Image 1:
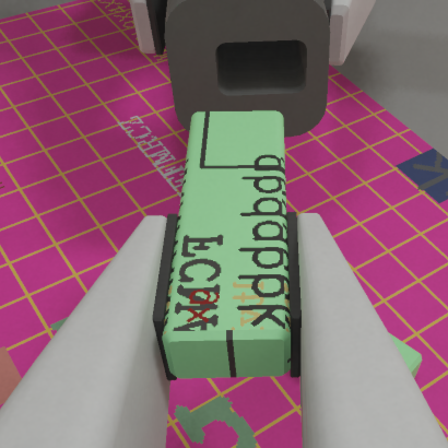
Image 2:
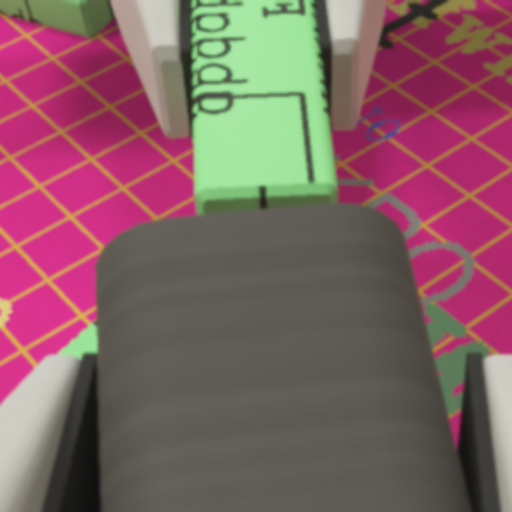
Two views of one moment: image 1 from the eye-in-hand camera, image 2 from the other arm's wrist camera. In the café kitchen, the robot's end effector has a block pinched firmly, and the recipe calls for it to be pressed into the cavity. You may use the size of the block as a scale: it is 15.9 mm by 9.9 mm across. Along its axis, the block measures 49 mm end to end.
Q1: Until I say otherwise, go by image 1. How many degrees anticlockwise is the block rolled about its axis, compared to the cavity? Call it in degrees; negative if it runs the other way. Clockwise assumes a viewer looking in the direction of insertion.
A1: 0

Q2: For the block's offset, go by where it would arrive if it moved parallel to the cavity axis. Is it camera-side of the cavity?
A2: No.

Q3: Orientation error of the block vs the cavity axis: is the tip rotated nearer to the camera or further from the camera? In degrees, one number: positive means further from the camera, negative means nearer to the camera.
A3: -1

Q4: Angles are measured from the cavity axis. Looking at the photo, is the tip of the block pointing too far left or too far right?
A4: It's pointing too far right.

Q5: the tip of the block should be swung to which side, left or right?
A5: left
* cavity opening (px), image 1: [262, 68]
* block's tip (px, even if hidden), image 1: [238, 132]
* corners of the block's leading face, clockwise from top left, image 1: [196, 113], [278, 112], [278, 150], [200, 151]
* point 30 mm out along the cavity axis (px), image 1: [272, 164]
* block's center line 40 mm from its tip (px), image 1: [230, 306]
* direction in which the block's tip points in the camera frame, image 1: [-0.03, -0.73, 0.69]
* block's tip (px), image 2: [268, 223]
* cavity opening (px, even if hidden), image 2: [234, 313]
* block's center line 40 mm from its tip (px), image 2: [253, 9]
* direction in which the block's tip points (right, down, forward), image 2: [0.10, 0.82, -0.56]
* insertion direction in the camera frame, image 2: [0.15, 0.83, -0.54]
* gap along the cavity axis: 15.4 mm
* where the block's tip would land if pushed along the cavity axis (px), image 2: [284, 329]
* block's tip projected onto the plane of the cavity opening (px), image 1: [236, 86]

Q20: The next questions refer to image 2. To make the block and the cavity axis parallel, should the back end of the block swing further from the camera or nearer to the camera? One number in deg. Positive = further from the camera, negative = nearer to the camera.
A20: -1
